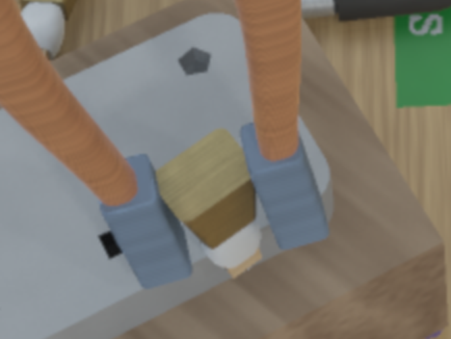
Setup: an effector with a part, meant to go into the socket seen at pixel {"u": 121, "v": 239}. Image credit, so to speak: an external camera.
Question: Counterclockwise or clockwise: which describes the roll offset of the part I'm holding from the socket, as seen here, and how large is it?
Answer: Counterclockwise, 7°.

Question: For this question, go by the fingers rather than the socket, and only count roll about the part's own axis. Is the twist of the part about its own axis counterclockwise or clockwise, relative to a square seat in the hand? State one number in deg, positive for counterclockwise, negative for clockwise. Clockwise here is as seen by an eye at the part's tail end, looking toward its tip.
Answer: 23

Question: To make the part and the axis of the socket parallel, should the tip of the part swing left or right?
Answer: Left

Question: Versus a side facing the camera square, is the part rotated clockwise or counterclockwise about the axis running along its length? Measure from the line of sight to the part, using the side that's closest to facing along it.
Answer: Counterclockwise

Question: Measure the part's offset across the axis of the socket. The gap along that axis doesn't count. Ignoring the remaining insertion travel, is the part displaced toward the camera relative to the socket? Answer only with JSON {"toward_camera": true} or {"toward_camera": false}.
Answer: {"toward_camera": true}

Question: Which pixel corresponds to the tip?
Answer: [240, 259]

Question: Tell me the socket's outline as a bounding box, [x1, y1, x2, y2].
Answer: [97, 218, 145, 259]

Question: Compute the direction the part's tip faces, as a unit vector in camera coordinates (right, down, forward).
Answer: [0.10, 0.58, 0.81]

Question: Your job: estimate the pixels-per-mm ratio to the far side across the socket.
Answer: 4.4

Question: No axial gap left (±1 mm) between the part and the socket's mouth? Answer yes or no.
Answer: Yes

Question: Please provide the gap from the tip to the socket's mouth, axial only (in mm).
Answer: 0.5 mm

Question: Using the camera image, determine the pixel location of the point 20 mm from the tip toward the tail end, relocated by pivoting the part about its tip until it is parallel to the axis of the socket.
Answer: [229, 209]

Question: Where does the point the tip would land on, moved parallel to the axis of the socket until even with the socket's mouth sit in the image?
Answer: [241, 260]
